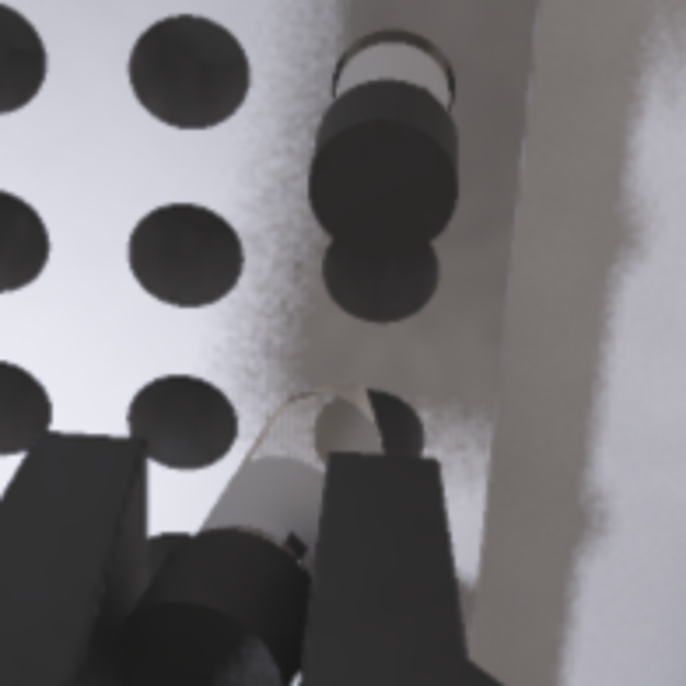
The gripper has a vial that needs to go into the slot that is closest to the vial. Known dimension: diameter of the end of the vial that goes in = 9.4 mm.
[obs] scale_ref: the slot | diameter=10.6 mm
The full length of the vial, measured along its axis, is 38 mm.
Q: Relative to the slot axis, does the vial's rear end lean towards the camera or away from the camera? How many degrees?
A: 0 deg

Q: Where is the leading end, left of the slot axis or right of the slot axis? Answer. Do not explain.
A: Left

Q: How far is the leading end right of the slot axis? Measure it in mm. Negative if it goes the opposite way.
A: -1

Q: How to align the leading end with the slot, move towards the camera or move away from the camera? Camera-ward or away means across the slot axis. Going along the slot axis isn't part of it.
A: Towards

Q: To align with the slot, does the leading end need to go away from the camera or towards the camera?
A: Towards

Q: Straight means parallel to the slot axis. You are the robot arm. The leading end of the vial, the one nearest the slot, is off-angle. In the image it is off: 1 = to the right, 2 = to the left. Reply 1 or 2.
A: 1

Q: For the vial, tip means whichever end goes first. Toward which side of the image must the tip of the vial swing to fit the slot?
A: Left

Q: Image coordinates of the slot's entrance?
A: [380, 271]

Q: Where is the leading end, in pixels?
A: [352, 393]

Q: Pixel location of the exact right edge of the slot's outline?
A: [439, 277]

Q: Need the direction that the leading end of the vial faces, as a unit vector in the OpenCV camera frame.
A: [0.26, -0.38, 0.89]

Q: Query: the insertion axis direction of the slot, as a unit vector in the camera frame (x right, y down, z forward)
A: [0.06, -0.42, 0.91]

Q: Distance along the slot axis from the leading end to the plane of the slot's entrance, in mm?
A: 18 mm

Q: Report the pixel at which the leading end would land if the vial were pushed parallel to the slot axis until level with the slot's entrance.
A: [364, 290]

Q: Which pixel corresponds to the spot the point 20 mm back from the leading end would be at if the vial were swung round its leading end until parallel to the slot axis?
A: [336, 537]

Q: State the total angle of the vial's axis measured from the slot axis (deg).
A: 12 deg
